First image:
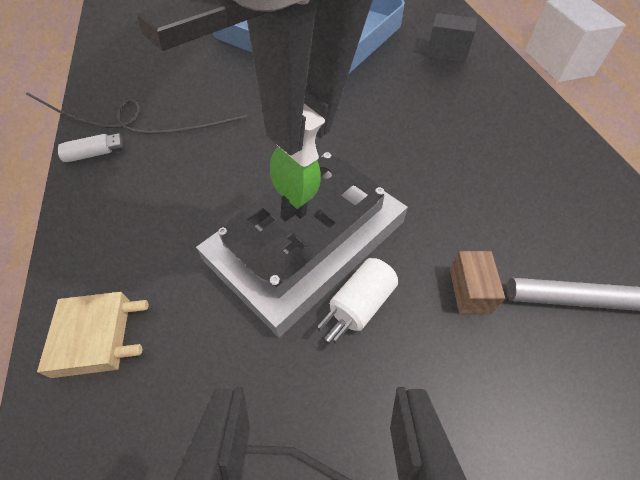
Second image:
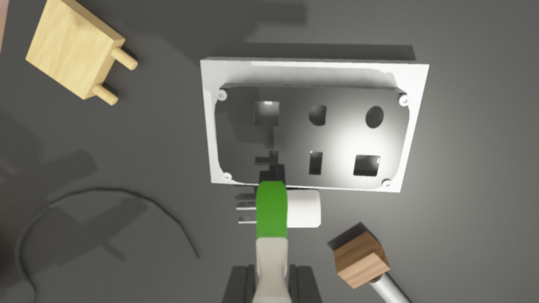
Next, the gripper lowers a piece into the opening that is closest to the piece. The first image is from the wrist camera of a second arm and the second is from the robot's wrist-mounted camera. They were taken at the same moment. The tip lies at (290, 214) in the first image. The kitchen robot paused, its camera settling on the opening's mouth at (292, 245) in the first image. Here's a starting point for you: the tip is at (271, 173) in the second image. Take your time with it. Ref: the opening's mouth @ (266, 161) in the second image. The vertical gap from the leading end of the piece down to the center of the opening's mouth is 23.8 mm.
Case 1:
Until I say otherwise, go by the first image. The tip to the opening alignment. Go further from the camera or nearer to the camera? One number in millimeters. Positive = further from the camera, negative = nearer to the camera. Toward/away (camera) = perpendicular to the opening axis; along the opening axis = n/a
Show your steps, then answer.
The first image: tip at (290, 214), opening at (292, 245)
The second image: tip at (271, 173), opening at (266, 161)
Let g be the gap along the axis, d the offset away from the first image's camera, and s the offset to the right in the first image
s ≈ 1.7 mm
In the first image it looks 19.0 mm out along the axis: 0.56 g + 0.83 d - 0.01 s = 19.0
In the second image it looks 5.9 mm out along the axis: 0.45 g - 0.8 d + 0.39 s = 5.9
Solving: g = 23.8 mm, d = 6.8 mm
=> -6.8
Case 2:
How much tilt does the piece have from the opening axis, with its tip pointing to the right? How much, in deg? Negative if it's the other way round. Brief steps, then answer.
Tip at (290, 214)
50 mm back along its center line: (296, 156)
If it were straight, that would be at (282, 154)
The difference has a component of 13.4 px to the right
At about 1.95 px/mm, that's 13.4 / 1.95 = 6.9 mm
Its rear end leans asin(6.9 / 50) = 8° that way, so its tip points to the left
=> -8
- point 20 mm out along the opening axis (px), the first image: (289, 227)
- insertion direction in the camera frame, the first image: [0.02, 0.56, 0.83]
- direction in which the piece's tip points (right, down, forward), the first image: [-0.13, 0.54, 0.83]
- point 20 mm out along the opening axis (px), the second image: (262, 176)
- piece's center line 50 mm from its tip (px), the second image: (271, 247)
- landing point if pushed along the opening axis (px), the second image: (275, 155)
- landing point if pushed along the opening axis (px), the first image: (293, 236)
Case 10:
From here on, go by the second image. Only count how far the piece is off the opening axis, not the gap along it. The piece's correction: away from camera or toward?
Away from the camera.
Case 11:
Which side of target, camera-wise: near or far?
Near.
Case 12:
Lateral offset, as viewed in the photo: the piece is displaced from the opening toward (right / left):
Right
